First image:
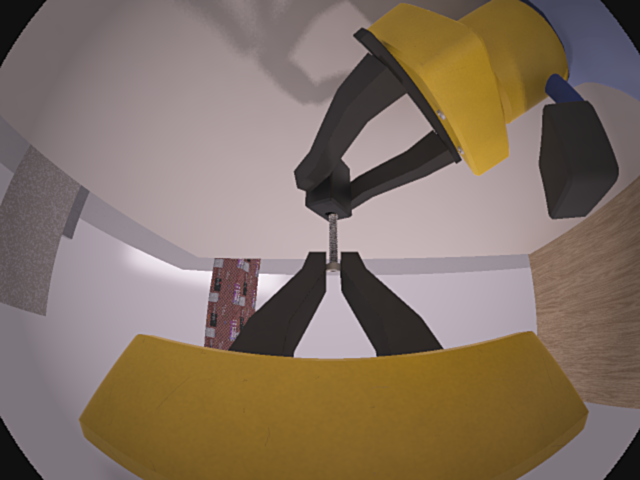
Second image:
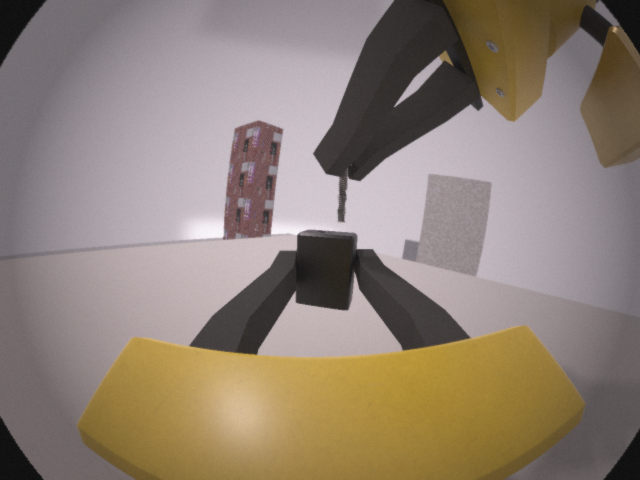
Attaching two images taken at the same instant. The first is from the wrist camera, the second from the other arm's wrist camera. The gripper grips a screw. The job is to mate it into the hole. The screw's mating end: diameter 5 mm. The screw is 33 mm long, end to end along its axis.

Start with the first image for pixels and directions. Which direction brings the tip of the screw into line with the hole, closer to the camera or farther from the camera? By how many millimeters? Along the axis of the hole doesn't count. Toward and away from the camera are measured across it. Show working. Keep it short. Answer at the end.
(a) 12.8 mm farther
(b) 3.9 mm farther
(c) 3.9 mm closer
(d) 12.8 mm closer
The first image: tip at (333, 215), hole at (329, 214)
The second image: tip at (340, 222), hole at (324, 231)
Let g be the gap along the axis, d the offset away from the first image's camera, and s the offset to the right in the first image
s ≈ 2.0 mm
In the first image it looks 0.5 mm out along the axis: 0.91 g + 0.41 d = 0.5
In the second image it looks 8.1 mm across the axis (right is positive): -0.74 d - 0.67 s = 8.1
Solving: g = 6.3 mm, d = -12.8 mm
So: a
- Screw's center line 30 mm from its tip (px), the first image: (333, 266)
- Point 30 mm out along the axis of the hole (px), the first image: (330, 260)
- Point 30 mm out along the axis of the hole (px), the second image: (327, 176)
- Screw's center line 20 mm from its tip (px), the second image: (343, 182)
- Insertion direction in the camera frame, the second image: [-0.05, 0.99, 0.15]
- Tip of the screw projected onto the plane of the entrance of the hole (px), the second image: (340, 234)
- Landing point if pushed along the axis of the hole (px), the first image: (333, 205)
